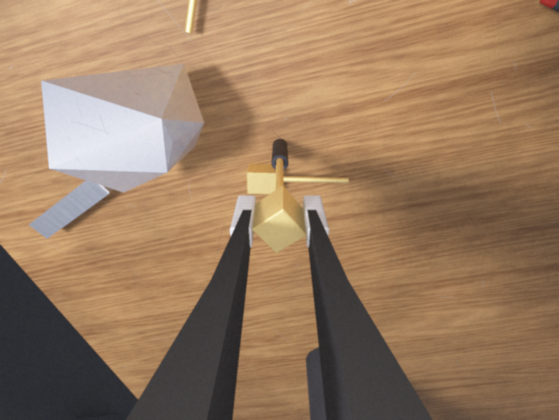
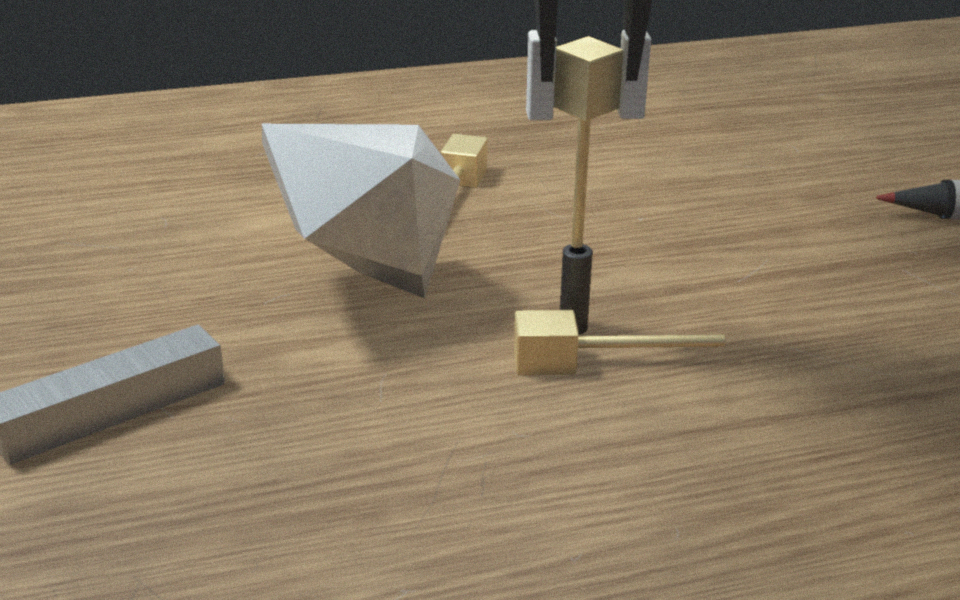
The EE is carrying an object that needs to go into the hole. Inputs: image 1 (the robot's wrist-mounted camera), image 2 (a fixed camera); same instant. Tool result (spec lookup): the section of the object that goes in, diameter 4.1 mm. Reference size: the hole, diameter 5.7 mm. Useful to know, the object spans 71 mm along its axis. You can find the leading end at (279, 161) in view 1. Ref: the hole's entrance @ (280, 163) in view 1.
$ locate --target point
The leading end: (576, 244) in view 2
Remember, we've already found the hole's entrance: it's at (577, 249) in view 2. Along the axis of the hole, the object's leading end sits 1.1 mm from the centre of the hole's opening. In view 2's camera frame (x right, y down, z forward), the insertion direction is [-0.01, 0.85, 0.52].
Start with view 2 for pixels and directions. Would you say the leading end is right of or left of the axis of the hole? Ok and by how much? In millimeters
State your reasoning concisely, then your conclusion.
Leading end at (576, 244), hole at (577, 249)
Gap along the axis ≈ 1.1 mm
Pushed straight in, it lands at (576, 247)
Its miss has a component of 1.3 px left
Scale that way ≈ 2.9 px/mm
Offset = 1.3 / 2.9 = 0.4 mm
Answer: left, 0.4 mm
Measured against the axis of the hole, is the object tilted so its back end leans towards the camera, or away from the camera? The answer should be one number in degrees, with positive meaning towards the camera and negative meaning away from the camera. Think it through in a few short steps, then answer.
Leading end at (576, 244)
50 mm back along its center line: (585, 110)
If it were straight, that would be at (584, 109)
The difference has a component of 1.5 px towards the camera
At about 1.18 px/mm, that's 1.5 / 1.18 = 1.3 mm
Its back end leans asin(1.3 / 50) = 1° that way, so its leading end points away from the camera
Answer: 1
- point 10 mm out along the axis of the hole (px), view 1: (280, 170)
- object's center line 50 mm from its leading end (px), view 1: (279, 205)
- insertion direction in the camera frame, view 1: [0.00, -0.52, 0.86]
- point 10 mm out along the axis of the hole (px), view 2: (579, 224)
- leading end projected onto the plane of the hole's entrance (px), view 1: (279, 160)
